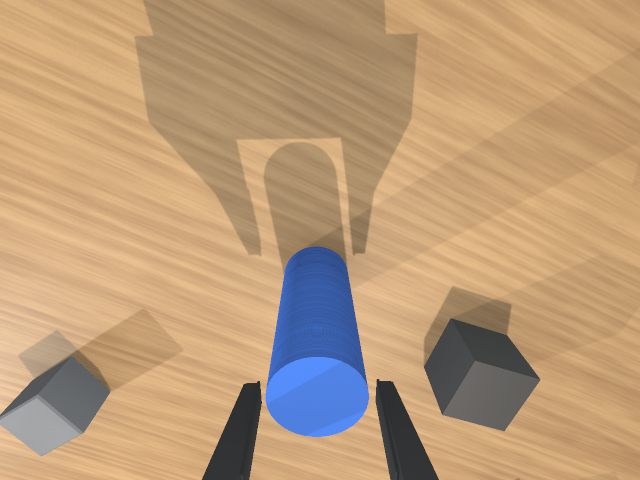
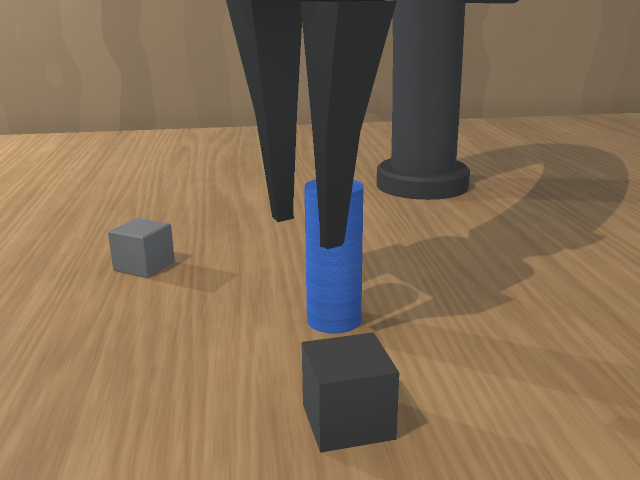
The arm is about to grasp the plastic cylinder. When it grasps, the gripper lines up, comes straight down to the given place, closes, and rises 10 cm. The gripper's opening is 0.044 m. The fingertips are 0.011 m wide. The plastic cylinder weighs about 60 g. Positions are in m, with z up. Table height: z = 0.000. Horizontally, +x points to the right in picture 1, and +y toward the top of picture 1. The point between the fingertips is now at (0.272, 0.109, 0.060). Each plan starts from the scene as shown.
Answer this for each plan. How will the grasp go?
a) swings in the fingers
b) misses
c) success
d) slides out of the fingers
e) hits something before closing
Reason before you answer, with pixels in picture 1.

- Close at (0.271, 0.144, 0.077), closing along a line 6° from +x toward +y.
Open fingertips: (245, 350) and (387, 336)
Their height above the table: 0.077 m
Way in: clear.
The fingers overlap it by 0.005 m from their tips.
They meet a corner or a slope.
That's too steep for friction to hold.
Answer: d

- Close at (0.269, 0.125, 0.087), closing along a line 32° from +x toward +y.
Open fingertips: (250, 444) and (372, 384)
Their height above the table: 0.087 m
Way in: clear.
Between the pads: nothing. They close 0.004 m short of it.
Answer: b

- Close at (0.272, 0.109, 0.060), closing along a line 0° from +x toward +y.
Open fingertips: (261, 391) and (375, 389)
Their height above the table: 0.060 m
Way in: clear.
The fingers overlap it by 0.023 m from their tips.
They meet a corner or a slope.
That's too steep for friction to hold.
Answer: d

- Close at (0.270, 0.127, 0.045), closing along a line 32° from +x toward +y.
Open fingertips: (268, 353) and (361, 303)
Their height above the table: 0.045 m
Way in: clear.
The fingers overlap it by 0.037 m from their tips.
Width at the pads: 0.031 m
Once gripped, the pads press on it head-on.
Weight: about 60 g
Center of mass: (316, 322), 0.000 m horizontally from the middle of where it's gripped
The pads can hold that.
Answer: c

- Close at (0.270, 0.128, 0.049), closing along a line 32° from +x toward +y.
Open fingertips: (267, 356) and (362, 305)
Their height above the table: 0.049 m
Way in: clear.
The fingers overlap it by 0.034 m from their tips.
Width at the pads: 0.031 m
Once gripped, the pads press on it head-on.
Weight: about 60 g
Center of mass: (316, 322), 0.001 m horizontally from the middle of where it's gripped
The pads can hold that.
Answer: c

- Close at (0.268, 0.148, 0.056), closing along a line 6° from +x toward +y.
Open fingertips: (246, 303) and (369, 290)
Their height above the table: 0.056 m
Way in: clear.
The fingers overlap it by 0.026 m from their tips.
They meet a corner or a slope.
That's too steep for friction to hold.
Answer: d
